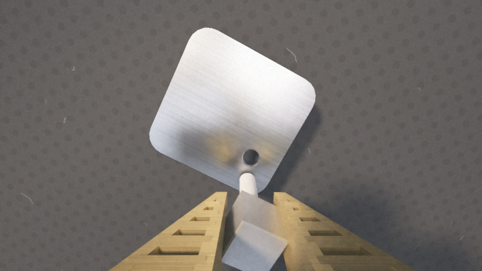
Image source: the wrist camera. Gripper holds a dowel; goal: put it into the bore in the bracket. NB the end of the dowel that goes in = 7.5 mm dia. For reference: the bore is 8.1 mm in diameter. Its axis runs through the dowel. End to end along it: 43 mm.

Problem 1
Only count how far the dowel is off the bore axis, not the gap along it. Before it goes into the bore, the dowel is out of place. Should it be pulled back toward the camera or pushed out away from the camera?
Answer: Pulled back
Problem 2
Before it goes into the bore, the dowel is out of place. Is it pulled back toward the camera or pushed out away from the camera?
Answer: Pushed out
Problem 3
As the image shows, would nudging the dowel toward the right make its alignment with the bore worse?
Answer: No
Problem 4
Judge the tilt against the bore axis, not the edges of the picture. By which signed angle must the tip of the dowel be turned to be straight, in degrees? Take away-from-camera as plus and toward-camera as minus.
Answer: +3°
